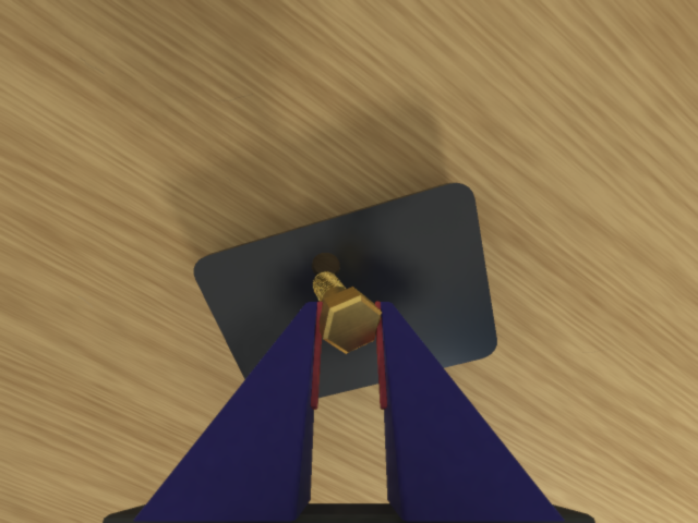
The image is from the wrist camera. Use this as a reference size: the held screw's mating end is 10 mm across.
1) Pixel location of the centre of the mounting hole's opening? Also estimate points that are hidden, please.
(325, 266)

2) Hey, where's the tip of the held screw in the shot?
(325, 283)

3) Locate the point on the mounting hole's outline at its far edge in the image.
(322, 279)

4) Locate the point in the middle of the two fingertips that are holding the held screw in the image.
(348, 304)

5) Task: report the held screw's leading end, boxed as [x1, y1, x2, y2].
[312, 271, 337, 295]

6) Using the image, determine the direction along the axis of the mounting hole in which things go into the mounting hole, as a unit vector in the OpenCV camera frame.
[0.00, -0.30, 0.95]

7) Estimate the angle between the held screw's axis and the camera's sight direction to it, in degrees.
25.3°

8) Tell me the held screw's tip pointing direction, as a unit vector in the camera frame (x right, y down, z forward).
[-0.32, -0.28, 0.91]

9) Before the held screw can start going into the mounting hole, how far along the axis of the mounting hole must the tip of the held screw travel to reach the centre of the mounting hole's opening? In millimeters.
5.2 mm

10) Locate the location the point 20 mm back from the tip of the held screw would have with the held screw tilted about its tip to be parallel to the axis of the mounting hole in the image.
(319, 307)

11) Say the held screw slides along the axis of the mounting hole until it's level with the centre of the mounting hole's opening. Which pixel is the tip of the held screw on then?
(326, 278)

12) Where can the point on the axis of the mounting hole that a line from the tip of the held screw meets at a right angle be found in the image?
(324, 270)

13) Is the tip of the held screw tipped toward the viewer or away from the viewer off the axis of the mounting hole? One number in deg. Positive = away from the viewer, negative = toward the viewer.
4.6

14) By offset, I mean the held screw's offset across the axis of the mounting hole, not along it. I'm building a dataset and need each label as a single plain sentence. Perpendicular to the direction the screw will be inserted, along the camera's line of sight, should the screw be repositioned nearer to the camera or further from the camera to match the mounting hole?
It should be repositioned nearer to the camera.

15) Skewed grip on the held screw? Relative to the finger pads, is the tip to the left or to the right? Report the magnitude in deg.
left, 18.4°

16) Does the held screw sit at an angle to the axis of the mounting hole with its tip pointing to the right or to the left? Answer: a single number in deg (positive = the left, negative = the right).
17.8

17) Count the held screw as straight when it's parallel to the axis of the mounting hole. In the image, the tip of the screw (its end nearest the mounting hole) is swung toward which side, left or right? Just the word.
left

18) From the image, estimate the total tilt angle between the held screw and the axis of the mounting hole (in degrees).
18.4°

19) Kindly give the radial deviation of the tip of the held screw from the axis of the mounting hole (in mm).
5.2 mm
